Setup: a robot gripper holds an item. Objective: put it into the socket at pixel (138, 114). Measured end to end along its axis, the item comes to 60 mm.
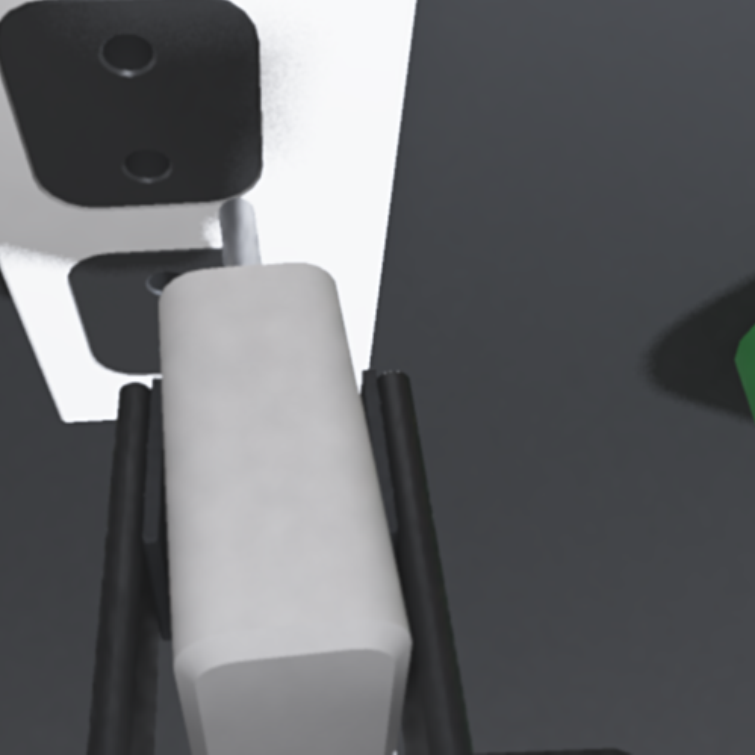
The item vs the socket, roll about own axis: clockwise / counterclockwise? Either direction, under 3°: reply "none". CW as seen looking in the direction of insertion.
none

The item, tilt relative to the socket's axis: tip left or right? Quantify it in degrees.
2.4° left

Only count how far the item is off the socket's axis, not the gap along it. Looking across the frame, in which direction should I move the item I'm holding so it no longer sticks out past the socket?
To the left.

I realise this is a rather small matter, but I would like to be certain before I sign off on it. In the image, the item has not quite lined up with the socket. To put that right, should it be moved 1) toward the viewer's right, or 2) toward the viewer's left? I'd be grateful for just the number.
2

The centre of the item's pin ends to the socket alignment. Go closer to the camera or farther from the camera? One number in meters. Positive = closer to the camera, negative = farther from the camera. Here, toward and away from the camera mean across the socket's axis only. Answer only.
0.0168

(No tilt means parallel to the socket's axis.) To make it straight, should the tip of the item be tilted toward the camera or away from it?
The tip should be tilted 11.8° toward the camera.

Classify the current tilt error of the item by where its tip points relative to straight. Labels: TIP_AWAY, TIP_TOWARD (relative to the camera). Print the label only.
TIP_AWAY

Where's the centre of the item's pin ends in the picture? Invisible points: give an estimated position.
(240, 266)

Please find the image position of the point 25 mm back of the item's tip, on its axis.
(259, 423)

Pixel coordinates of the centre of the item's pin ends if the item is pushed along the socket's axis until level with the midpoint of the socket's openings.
(237, 202)

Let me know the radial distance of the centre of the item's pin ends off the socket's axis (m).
0.0207
